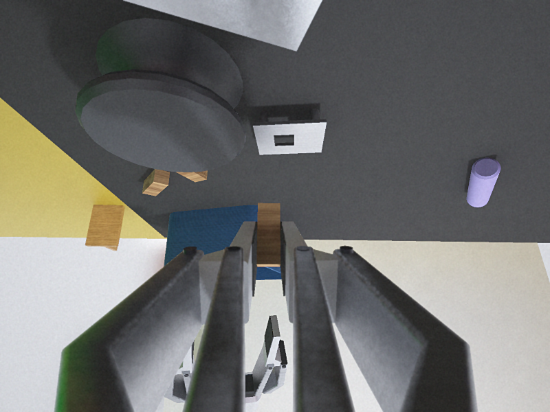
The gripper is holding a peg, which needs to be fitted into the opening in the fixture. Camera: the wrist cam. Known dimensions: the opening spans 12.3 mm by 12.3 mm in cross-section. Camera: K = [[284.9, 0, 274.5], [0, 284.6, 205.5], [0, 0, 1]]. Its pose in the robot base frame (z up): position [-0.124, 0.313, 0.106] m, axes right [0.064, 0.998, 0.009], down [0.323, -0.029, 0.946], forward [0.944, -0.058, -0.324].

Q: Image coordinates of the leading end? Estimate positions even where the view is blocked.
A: [268, 206]
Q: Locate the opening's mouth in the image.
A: [284, 140]
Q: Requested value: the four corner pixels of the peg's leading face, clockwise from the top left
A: [257, 203], [280, 203], [279, 209], [258, 209]
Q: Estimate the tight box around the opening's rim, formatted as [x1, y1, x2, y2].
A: [273, 134, 294, 146]
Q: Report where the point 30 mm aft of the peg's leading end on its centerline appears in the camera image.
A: [268, 260]
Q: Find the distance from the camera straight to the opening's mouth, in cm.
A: 18.0 cm
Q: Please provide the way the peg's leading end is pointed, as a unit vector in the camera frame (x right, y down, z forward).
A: [0.00, -0.95, 0.30]
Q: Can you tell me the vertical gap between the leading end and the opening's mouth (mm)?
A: 43.4 mm
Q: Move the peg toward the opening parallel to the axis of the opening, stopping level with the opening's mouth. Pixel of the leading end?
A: [268, 138]
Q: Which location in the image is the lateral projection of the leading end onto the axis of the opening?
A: [285, 207]
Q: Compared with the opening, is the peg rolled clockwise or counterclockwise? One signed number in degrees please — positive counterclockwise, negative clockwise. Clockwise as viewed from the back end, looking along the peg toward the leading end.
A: -5
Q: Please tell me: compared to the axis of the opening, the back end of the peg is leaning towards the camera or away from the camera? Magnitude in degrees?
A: Away, 1°
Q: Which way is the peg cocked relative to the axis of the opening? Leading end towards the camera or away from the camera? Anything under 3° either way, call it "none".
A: none
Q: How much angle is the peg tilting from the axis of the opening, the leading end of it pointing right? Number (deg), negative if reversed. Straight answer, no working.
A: +1
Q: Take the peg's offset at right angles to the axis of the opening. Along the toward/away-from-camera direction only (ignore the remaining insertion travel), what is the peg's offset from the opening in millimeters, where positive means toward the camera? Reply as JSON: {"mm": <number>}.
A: {"mm": 2.3}
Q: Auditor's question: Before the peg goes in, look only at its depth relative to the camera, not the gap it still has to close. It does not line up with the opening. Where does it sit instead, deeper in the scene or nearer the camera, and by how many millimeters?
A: Nearer the camera, 2.3 mm
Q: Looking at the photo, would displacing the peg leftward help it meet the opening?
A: No
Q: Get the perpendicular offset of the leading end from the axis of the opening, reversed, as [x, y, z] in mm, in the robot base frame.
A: [2.8, 9.3, 0.0]
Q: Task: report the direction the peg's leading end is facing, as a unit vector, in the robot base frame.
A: [-0.02, 0.01, -1.00]
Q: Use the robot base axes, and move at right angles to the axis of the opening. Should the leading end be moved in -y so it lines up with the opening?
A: No
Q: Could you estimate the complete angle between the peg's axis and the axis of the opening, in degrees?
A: 1°
